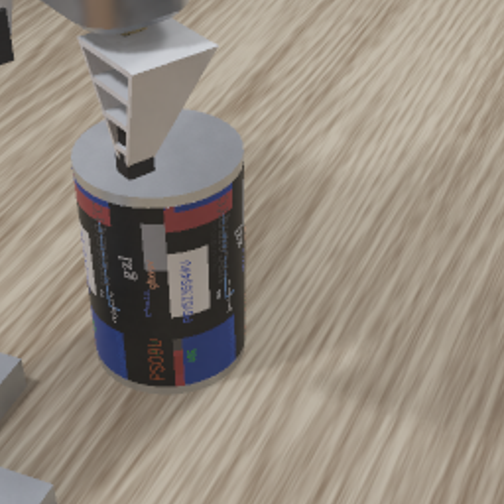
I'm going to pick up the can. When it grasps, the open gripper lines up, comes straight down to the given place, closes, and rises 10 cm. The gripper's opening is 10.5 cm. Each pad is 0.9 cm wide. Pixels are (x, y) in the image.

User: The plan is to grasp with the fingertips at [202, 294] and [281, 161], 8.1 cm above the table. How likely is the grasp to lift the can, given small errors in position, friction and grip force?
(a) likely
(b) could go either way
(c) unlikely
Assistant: c
